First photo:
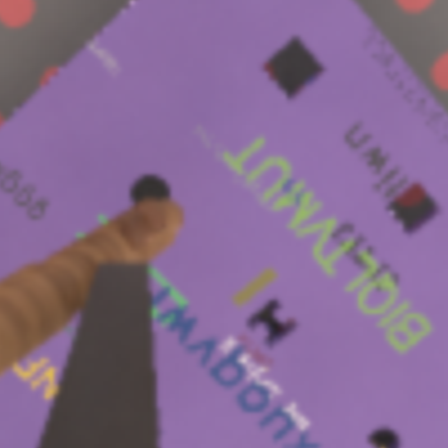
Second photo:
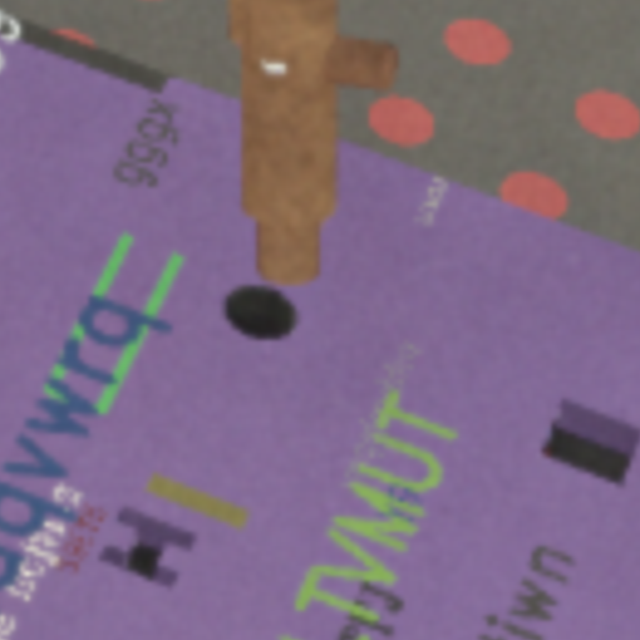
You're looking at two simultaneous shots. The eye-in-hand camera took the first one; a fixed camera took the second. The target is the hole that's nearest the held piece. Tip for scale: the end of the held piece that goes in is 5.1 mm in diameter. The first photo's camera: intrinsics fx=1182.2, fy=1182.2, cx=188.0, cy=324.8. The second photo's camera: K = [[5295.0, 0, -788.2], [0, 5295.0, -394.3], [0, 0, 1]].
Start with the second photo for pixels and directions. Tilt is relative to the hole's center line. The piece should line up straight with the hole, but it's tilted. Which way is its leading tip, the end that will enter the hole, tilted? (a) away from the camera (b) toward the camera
b

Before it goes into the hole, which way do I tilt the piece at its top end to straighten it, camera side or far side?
Camera side

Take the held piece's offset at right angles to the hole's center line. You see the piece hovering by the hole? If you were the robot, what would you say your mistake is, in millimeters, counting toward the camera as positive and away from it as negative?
+2.8 mm

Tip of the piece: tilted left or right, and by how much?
Right by 13°

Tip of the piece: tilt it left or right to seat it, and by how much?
Left by 13°
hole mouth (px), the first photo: (150, 194)
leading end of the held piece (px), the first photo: (168, 215)
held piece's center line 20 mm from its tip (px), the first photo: (109, 254)
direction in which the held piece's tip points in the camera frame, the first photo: [0.36, -0.33, 0.87]
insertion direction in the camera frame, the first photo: [0.01, -0.36, 0.93]
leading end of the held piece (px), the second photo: (288, 270)
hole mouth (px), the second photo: (260, 312)
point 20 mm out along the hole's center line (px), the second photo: (305, 143)
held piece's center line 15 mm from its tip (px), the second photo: (288, 103)
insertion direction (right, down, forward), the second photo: [-0.05, 0.76, 0.65]
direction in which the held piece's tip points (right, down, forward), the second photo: [0.07, 0.93, 0.36]
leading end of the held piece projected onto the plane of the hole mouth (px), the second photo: (269, 340)
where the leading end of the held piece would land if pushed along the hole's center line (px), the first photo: (170, 199)

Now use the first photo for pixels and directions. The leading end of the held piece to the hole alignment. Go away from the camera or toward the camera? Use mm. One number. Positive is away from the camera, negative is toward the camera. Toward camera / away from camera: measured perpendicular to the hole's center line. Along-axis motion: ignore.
-0.4
